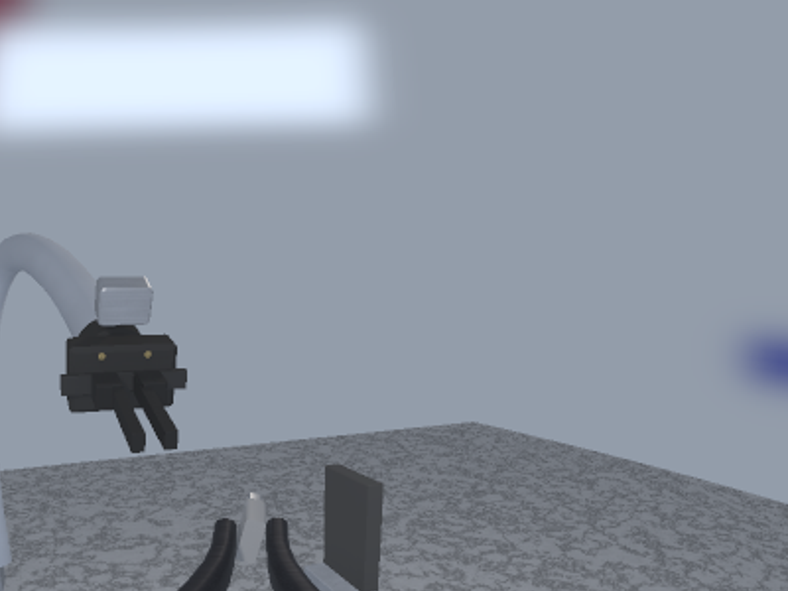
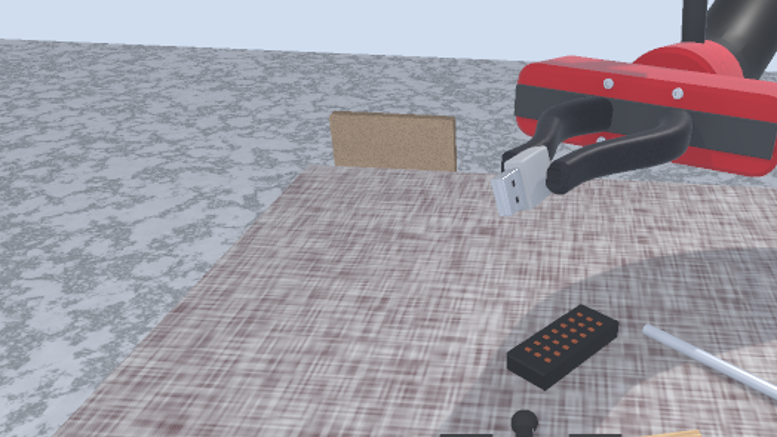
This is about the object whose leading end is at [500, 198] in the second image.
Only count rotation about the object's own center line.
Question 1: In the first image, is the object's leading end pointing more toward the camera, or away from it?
away
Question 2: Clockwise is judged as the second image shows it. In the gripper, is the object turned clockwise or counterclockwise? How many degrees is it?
16° counterclockwise
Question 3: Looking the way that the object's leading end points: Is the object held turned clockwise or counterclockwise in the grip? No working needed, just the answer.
clockwise
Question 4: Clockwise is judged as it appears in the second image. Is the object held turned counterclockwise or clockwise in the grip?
counterclockwise
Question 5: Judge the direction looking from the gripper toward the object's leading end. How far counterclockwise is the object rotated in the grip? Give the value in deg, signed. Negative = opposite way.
-16
